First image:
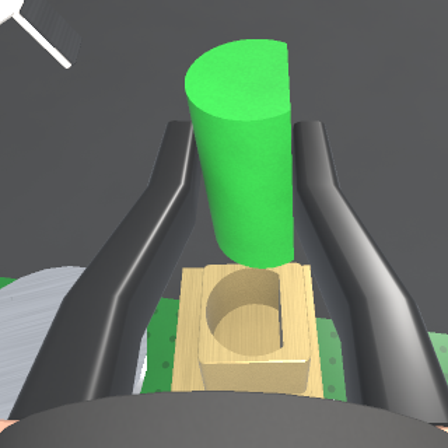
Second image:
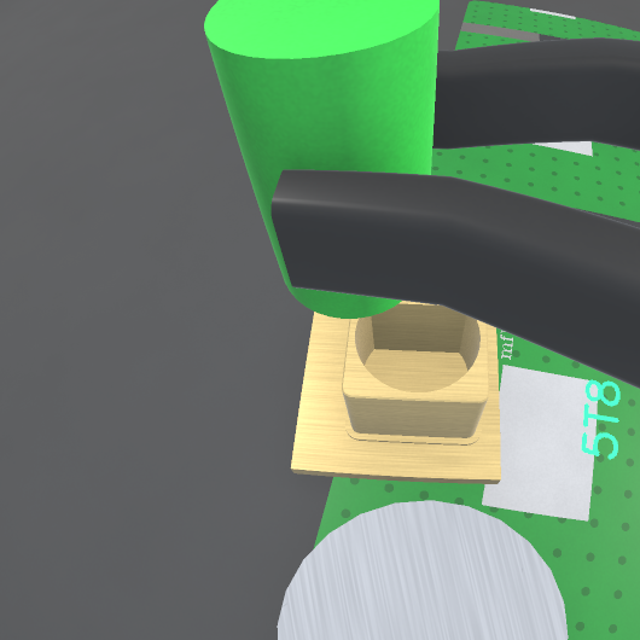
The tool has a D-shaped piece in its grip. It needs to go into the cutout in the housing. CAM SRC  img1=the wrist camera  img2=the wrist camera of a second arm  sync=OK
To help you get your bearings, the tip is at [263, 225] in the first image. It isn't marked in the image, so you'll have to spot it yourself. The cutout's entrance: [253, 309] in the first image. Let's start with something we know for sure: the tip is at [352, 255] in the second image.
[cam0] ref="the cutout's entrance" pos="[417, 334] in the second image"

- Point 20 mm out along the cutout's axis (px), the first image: [252, 279]

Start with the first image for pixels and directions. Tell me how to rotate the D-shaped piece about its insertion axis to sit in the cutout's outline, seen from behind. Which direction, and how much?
Counterclockwise, 2 degrees

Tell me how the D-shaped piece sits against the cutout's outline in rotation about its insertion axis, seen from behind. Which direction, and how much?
Clockwise, 2 degrees

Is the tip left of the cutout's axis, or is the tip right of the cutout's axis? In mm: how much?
Right, 4.4 mm
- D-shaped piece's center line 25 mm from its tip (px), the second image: [342, 180]
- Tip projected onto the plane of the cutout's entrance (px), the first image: [264, 270]

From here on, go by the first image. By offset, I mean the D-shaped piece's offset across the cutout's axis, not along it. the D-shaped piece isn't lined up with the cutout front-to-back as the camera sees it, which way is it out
back, away from the camera

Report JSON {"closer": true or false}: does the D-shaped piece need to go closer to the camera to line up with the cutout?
{"closer": true}
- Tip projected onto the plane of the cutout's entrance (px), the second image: [361, 318]

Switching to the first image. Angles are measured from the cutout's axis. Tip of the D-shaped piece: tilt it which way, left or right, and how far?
3° to the left

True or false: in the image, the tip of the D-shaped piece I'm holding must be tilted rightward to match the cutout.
False
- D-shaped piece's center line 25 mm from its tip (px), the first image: [259, 176]

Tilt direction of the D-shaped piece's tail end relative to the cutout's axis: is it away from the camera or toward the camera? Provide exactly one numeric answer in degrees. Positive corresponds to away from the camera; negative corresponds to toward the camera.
0

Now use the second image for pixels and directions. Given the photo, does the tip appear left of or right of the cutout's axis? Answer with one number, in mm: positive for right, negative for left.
-15.5

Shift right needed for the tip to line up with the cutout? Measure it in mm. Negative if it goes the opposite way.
15.5
